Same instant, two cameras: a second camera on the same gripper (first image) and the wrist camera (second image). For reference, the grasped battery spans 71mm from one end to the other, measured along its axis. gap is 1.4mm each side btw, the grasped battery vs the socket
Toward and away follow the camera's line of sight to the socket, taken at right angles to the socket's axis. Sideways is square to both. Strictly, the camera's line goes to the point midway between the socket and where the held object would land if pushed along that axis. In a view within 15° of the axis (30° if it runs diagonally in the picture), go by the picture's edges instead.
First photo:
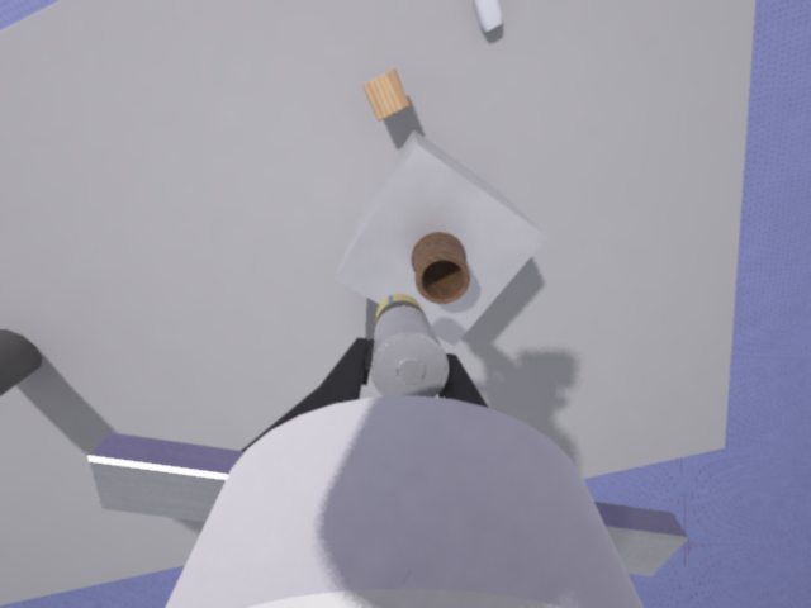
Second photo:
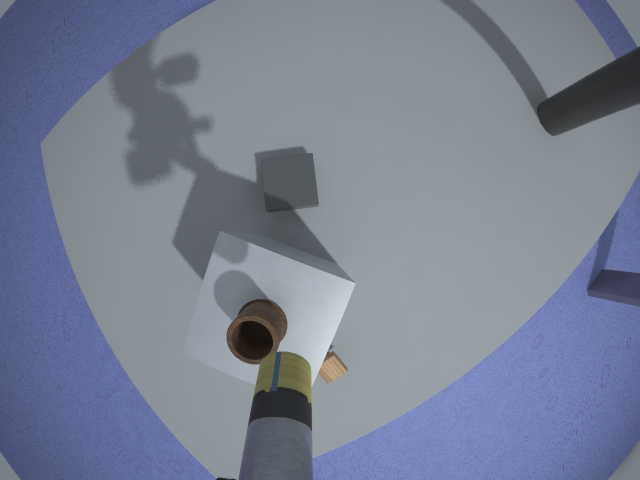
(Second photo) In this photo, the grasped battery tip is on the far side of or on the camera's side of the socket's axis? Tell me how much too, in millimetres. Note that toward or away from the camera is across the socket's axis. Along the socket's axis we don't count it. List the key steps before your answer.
The second photo: tip at (285, 369), socket at (251, 340)
The first photo: tip at (399, 316), socket at (442, 280)
Let g be the gap along the axis, d the offset away from the second photo's camera, and s the offset to the right in the second photo
s ≈ 19.4 mm
In the second photo it looks 3.6 mm out along the axis: 0.42 g + 0.9 d - 0.13 s = 3.6
In the first photo it looks 12.1 mm out along the axis: 0.43 g - 0.61 d - 0.67 s = 12.1
Solving: g = 40.9 mm, d = -12.3 mm
Final answer: Camera's side, 12.3 mm
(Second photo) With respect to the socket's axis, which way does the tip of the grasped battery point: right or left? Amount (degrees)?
Left, 7°
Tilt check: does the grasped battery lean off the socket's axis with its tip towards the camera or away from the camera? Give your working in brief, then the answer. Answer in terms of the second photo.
Tip at (285, 369)
30 mm back along its center line: (279, 430)
If it were straight, that would be at (276, 411)
The difference has a component of 20.2 px away from the camera
At about 2.33 px/mm, that's 20.2 / 2.33 = 8.7 mm
Its back end leans asin(8.7 / 30) = 17° that way, so its tip points towards the camera
Final answer: Towards
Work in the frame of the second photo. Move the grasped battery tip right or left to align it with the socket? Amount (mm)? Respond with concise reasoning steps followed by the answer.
Tip at (285, 369), socket at (251, 340)
Gap along the axis ≈ 41.2 mm
Pushed straight in, it lands at (292, 335)
Its miss has a component of 35.5 px right
Scale that way ≈ 1.82 px/mm
Offset = 35.5 / 1.82 = 19.5 mm
Final answer: Left, 19.5 mm
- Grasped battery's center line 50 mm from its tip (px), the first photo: (405, 348)
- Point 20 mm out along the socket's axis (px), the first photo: (446, 296)
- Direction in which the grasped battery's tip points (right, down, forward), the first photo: [-0.06, -0.17, 0.98]
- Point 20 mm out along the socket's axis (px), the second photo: (243, 355)
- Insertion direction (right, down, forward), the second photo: [-0.03, -0.01, 1.00]
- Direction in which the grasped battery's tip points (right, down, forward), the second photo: [-0.03, -0.32, 0.95]
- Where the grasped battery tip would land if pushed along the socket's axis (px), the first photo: (400, 278)
